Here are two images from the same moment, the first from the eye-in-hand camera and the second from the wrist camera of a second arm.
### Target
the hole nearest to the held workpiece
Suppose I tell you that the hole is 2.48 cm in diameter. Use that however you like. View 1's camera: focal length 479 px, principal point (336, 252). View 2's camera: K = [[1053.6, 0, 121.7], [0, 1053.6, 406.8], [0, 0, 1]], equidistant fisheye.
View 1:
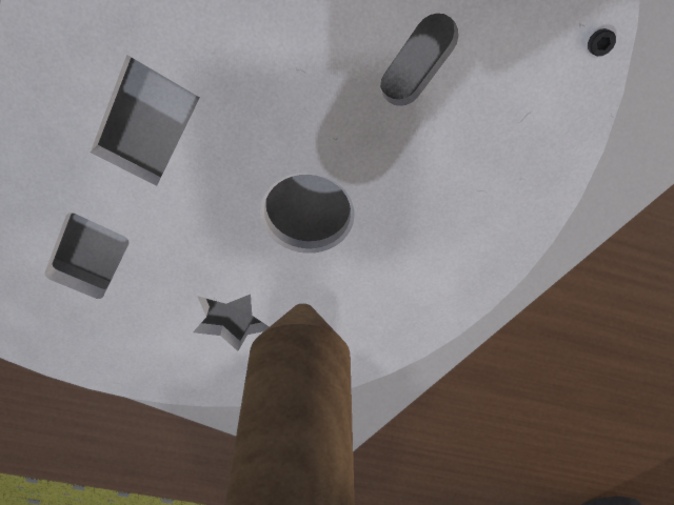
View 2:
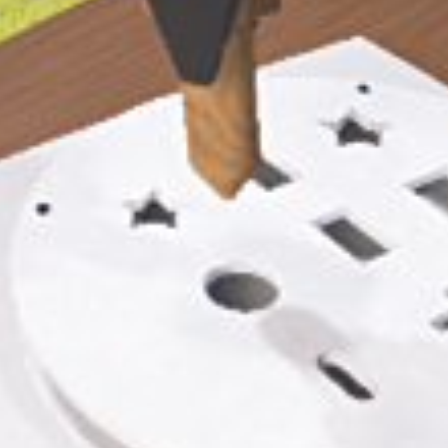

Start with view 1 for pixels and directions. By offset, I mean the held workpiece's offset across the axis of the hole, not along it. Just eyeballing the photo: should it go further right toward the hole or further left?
It should go further left.
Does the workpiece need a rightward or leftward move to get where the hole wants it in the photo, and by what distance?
Leftward, 1 mm
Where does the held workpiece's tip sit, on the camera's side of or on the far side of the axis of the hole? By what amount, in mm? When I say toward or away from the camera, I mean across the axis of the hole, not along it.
Far side, 6 mm
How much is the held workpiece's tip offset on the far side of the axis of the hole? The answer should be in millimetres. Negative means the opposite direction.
6
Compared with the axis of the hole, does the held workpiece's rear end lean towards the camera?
No
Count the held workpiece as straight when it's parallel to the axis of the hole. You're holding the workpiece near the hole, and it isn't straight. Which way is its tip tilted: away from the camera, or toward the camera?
toward
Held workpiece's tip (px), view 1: (303, 310)
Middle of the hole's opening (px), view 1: (307, 215)
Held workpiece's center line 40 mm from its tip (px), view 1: (291, 484)
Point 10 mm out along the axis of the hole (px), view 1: (305, 235)
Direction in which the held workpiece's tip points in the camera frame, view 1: [0.00, -0.67, 0.74]
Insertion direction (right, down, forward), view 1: [0.00, -0.59, 0.81]
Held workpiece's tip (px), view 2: (228, 197)
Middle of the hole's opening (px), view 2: (243, 284)
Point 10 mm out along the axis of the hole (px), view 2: (244, 260)
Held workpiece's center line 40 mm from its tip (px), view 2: (218, 79)
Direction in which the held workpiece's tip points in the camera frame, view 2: [0.13, 0.71, 0.69]
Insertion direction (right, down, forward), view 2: [0.03, 0.69, 0.73]
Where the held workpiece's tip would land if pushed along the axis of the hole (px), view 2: (224, 281)
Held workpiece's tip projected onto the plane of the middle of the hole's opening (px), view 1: (309, 232)
